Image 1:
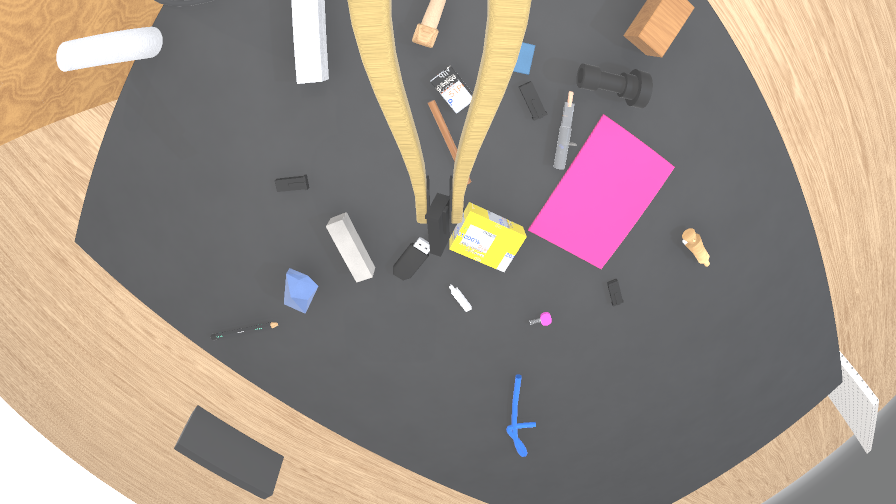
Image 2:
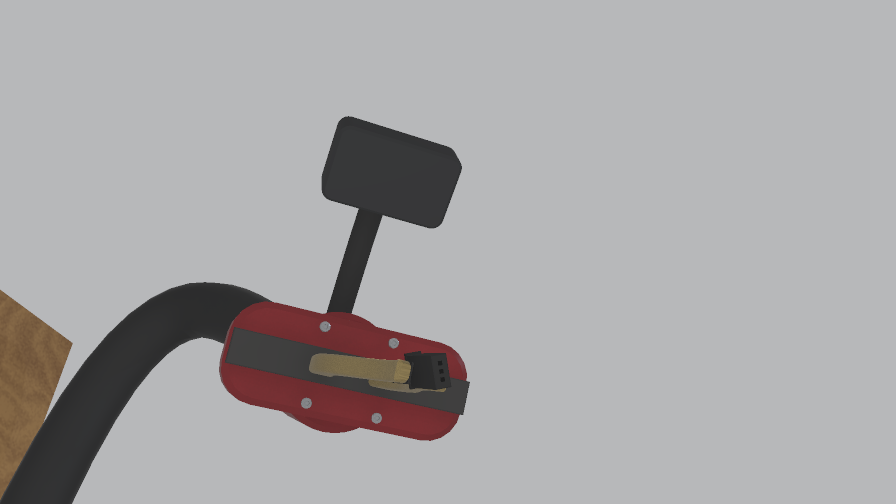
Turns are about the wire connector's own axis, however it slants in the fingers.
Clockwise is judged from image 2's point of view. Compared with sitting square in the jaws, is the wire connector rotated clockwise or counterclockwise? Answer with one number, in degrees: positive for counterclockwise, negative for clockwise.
22.4
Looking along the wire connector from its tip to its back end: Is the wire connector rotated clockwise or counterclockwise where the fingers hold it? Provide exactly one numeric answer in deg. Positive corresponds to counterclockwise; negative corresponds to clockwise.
22.4
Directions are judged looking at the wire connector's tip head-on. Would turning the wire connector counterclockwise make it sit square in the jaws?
no
